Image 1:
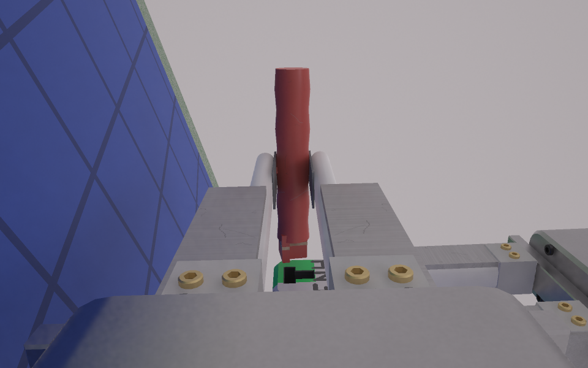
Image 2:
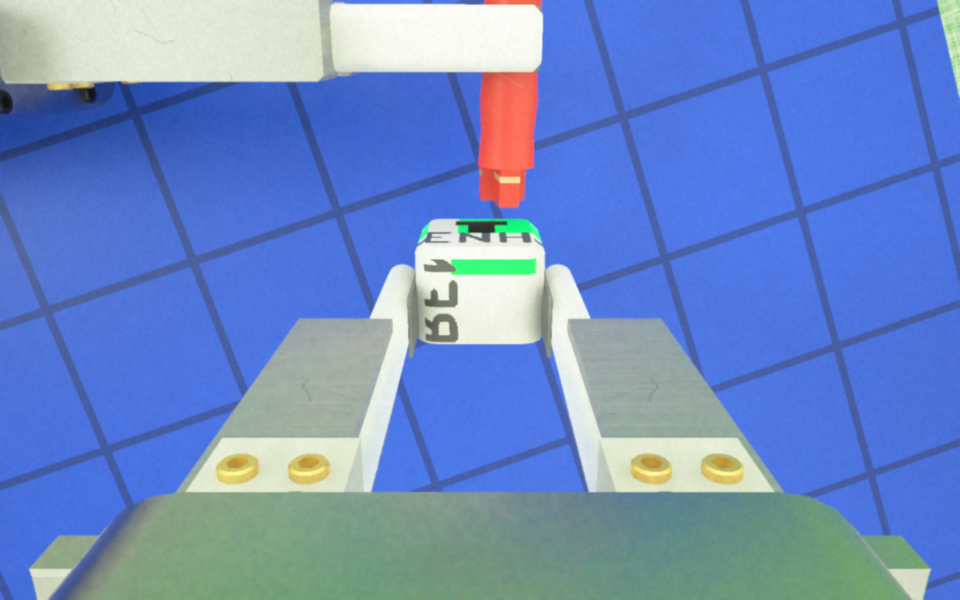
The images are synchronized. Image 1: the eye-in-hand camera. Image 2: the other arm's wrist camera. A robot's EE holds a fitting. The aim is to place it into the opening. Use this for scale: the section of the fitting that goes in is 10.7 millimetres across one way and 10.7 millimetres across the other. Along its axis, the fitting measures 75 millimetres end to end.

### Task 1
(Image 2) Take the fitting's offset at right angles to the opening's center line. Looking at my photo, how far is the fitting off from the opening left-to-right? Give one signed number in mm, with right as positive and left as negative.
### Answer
+5.4 mm

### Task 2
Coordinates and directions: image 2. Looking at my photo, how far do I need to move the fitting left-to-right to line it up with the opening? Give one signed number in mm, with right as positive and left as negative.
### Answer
-5.4 mm

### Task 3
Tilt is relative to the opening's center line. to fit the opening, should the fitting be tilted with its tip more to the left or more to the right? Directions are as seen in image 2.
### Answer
right

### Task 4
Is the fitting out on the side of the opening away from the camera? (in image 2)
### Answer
Yes
